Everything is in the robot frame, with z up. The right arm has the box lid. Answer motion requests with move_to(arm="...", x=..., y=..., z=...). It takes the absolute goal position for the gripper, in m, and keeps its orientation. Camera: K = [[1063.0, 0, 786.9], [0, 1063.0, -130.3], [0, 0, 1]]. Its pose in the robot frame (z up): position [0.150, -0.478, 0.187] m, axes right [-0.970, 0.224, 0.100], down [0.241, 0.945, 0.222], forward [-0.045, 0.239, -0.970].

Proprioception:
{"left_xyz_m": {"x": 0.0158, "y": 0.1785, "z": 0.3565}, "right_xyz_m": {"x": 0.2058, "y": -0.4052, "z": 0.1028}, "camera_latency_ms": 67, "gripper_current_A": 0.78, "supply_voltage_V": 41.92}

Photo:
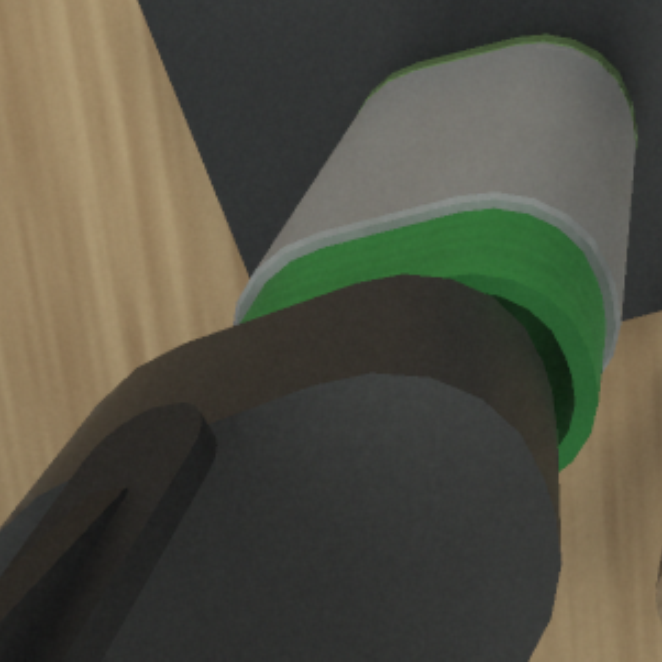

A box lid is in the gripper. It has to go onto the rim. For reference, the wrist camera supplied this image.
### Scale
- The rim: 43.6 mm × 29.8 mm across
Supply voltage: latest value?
41.92 V
